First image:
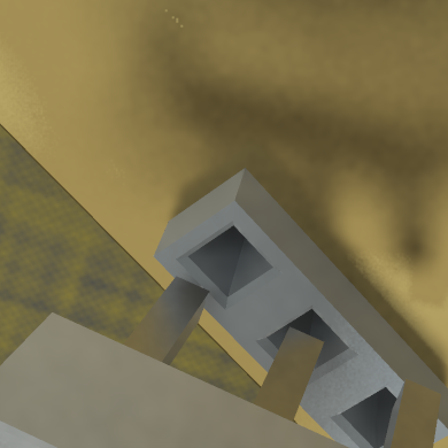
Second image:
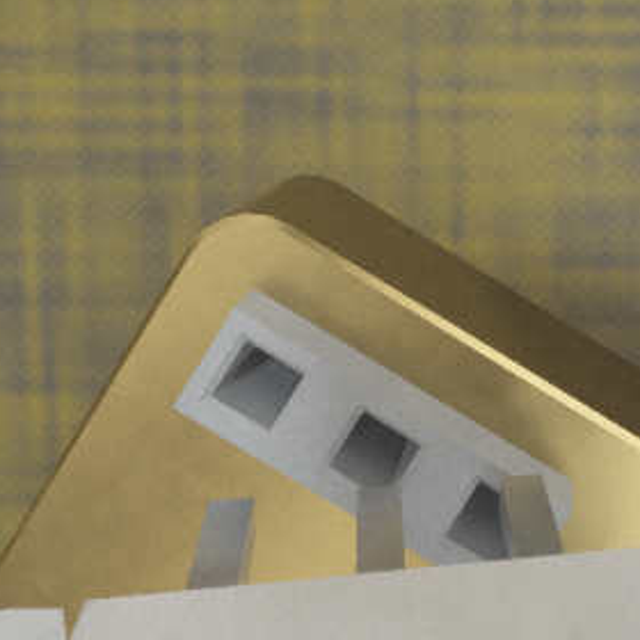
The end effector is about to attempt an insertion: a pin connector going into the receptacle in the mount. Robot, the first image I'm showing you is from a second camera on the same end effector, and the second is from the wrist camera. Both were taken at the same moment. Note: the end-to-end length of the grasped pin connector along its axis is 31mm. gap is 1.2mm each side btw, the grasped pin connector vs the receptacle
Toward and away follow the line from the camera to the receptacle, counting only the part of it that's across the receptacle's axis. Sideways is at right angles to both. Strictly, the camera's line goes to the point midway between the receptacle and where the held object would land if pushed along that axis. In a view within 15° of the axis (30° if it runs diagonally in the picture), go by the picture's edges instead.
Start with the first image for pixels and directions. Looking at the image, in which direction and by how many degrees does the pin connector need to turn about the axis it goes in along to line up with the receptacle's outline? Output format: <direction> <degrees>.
clockwise 32.1
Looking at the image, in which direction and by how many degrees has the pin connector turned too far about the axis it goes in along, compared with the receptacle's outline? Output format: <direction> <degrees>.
counterclockwise 32.1
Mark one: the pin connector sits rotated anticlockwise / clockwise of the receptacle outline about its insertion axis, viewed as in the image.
anticlockwise
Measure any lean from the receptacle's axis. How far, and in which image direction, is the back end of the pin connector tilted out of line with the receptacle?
8.4° to the left
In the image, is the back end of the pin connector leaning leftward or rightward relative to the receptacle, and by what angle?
Leftward, 8.4°
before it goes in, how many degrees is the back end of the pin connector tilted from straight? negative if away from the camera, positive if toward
+7.9°
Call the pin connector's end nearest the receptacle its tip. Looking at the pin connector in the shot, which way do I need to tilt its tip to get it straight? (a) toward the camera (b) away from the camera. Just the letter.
a
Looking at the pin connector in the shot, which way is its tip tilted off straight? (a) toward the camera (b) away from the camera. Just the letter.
b
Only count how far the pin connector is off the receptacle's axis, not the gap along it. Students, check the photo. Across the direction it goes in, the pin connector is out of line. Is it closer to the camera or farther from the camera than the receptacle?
Closer
